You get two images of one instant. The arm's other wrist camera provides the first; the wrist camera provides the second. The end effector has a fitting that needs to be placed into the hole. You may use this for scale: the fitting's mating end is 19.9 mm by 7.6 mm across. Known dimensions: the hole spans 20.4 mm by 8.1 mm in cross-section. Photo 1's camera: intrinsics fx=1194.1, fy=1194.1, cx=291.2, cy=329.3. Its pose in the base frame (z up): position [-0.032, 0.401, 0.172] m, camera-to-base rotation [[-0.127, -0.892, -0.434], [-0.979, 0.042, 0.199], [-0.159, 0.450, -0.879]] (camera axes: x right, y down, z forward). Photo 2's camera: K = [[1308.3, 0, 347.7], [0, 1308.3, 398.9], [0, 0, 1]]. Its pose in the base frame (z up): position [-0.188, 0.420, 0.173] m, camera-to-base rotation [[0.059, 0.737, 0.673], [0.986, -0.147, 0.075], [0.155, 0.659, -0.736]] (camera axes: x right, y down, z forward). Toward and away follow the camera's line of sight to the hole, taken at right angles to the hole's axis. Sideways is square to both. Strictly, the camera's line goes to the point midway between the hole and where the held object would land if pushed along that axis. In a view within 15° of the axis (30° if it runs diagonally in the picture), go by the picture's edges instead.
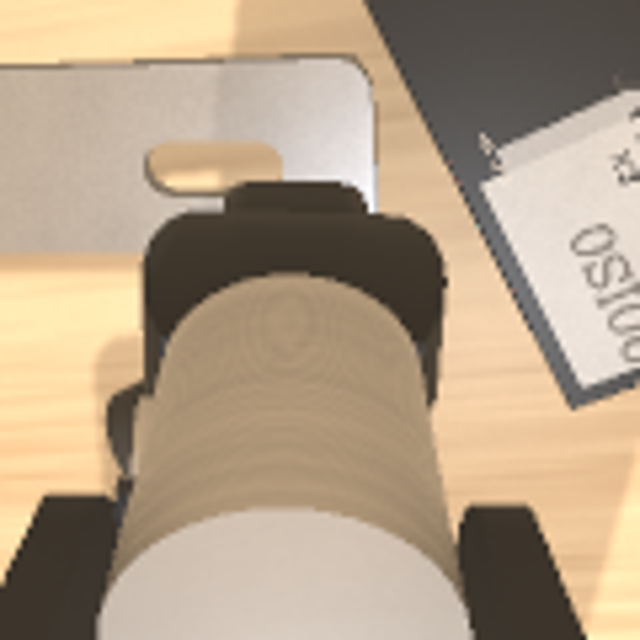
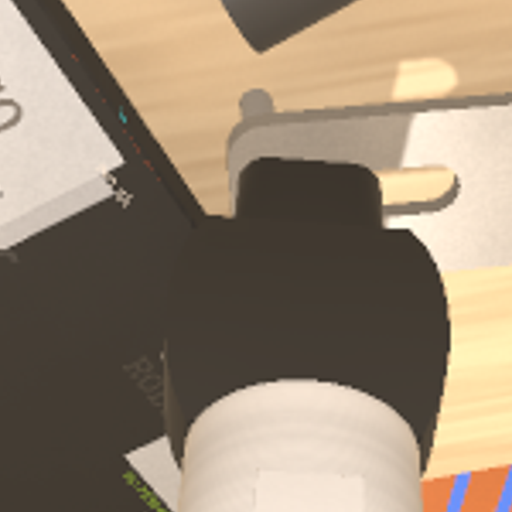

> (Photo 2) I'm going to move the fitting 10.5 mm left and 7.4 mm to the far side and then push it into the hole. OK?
Not yet. That move goes the wrong way. Swing the fitting's back end 9 degrees right, pivoting on its tip. Twist it 6 degrees counterclockwise, as seen from its back end. Move the fitting 10.5 mm right and 7.4 mm to the far side. Then push it straight in.
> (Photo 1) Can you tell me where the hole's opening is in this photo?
(212, 169)
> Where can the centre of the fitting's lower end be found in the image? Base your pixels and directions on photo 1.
(295, 206)
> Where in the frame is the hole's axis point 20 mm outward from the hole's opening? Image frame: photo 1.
(178, 221)
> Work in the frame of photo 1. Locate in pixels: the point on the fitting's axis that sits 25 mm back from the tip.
(294, 274)
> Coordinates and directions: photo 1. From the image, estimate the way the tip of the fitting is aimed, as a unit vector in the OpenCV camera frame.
[0.01, -0.42, 0.91]
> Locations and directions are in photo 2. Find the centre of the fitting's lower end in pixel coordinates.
(310, 182)
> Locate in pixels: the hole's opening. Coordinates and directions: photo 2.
(390, 193)
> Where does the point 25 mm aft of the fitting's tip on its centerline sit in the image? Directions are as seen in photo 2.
(306, 295)
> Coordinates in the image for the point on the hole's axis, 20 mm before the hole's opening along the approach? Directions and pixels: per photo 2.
(417, 275)
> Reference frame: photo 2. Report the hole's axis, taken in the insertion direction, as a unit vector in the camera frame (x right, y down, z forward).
[-0.15, -0.66, 0.74]
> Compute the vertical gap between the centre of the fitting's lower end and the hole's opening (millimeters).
2.6 mm
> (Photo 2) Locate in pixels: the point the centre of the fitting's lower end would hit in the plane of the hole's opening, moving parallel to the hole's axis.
(307, 172)
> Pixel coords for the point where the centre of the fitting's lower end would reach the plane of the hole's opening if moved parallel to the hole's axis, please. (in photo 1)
(298, 199)
